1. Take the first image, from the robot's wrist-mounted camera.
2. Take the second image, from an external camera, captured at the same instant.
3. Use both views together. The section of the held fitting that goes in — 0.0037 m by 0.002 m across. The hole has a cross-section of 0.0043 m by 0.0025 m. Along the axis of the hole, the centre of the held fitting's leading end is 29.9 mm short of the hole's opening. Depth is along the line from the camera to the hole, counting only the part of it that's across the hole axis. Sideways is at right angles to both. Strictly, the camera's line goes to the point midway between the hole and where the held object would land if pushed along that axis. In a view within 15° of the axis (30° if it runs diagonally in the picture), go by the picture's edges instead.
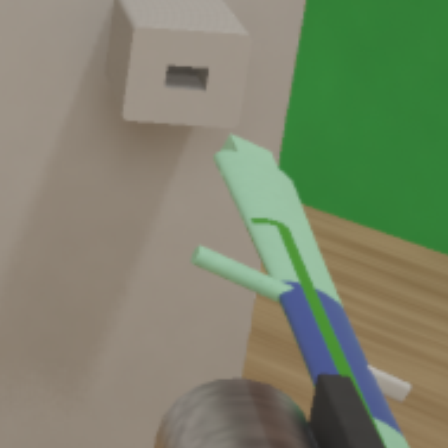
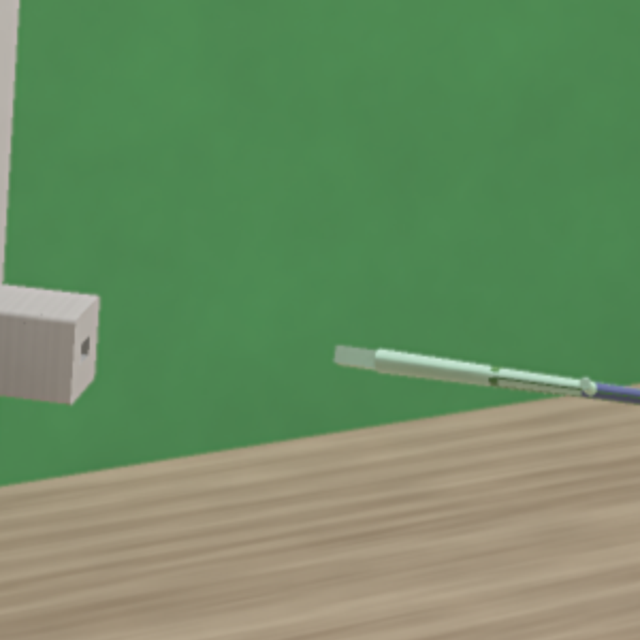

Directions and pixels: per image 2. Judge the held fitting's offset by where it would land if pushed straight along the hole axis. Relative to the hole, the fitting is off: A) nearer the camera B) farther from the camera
A
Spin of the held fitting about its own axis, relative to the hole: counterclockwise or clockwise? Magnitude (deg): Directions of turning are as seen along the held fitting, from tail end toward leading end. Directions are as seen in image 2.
20 degrees clockwise
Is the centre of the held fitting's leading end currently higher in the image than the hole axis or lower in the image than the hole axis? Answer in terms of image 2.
Higher
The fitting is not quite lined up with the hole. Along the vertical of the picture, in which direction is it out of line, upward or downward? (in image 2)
Upward
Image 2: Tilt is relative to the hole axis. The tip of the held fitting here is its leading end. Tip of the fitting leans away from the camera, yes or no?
Yes
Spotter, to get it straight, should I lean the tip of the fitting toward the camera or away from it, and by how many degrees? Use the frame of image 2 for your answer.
Toward the camera, 3°
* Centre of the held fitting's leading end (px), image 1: (244, 151)
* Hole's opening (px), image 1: (186, 78)
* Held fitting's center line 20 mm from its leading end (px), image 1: (286, 248)
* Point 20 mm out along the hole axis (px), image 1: (226, 147)
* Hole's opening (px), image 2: (85, 349)
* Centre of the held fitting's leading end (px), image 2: (337, 355)
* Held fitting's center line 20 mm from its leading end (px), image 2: (509, 379)
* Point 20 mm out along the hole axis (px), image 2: (252, 370)
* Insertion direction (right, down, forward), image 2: [-0.98, -0.10, 0.18]
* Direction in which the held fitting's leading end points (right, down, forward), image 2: [-0.96, -0.11, 0.24]
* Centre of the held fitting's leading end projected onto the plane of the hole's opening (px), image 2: (84, 324)
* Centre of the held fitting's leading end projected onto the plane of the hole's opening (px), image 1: (181, 46)
